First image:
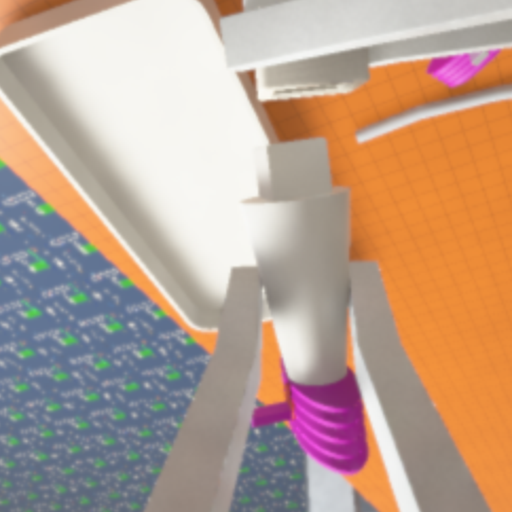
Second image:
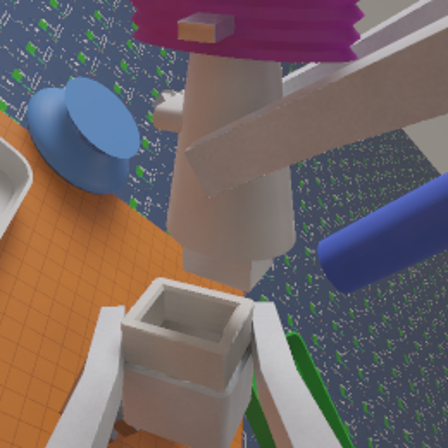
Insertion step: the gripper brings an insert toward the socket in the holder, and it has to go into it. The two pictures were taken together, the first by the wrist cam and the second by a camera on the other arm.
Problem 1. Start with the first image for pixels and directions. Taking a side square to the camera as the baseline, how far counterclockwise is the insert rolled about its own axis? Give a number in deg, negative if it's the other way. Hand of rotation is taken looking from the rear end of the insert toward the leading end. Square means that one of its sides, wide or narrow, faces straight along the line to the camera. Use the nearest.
-12

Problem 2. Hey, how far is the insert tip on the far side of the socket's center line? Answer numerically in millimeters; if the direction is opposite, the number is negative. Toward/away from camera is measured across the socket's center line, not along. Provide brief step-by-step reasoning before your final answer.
The first image: leading end at (286, 142), socket at (309, 91)
The second image: leading end at (227, 268), socket at (188, 311)
Let g be the gap along the axis, d the offset away from the first image's camera, and s the offset to the right in the first image
s ≈ -6.1 mm
In the first image it looks 10.6 mm out along the axis: 1.0 g + 0.08 d = 10.6
In the second image it looks 10.0 mm across the axis (right is positive): -0.95 d - 0.31 s = 10.0
Solving: g = 11.3 mm, d = -8.5 mm
Answer: -8.5

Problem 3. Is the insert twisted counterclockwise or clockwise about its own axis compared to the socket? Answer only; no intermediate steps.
Clockwise

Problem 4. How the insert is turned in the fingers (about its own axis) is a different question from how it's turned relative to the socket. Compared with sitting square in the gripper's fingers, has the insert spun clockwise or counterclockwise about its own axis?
Clockwise

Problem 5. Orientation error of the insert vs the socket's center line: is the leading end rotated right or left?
Left

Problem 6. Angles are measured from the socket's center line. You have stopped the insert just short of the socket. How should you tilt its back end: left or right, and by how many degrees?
Left, 3°

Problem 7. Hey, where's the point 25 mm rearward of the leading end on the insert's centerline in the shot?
(301, 251)

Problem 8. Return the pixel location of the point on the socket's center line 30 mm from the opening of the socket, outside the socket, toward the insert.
(319, 219)

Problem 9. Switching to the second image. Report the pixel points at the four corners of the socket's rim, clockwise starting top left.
(163, 286), (236, 304), (216, 339), (138, 318)

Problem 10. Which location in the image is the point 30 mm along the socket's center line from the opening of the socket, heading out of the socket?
(188, 209)

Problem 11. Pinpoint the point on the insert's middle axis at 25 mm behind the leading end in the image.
(230, 179)

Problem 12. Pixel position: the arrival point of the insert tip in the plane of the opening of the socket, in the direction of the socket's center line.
(225, 304)

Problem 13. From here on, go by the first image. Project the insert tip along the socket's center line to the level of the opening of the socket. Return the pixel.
(282, 90)

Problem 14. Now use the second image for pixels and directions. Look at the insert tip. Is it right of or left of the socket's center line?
Right

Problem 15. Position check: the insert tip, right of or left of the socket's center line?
Right

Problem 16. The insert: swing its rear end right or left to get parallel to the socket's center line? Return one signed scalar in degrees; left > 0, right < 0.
-1

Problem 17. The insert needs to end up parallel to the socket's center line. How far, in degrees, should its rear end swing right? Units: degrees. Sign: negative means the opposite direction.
+1
